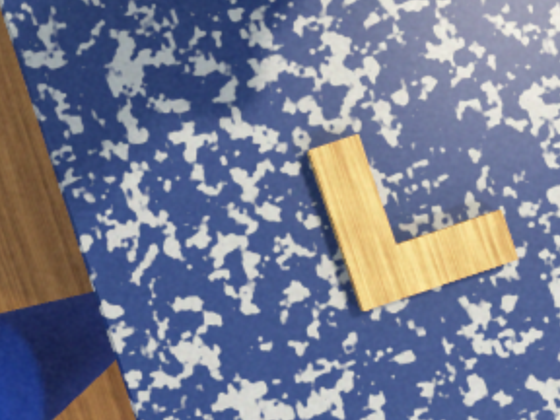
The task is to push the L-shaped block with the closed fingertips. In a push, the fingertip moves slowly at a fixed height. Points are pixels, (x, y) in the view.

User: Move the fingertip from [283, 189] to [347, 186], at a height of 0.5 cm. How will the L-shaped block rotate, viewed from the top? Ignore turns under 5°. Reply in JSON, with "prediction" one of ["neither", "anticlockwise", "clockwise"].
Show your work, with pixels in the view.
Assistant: In the view, it goes mostly right.
The center of mass is at [396, 234].
The push's line passes above the center of mass.
Pushing right, above the center of mass, turns it clockwise.
Answer: {"prediction": "clockwise"}
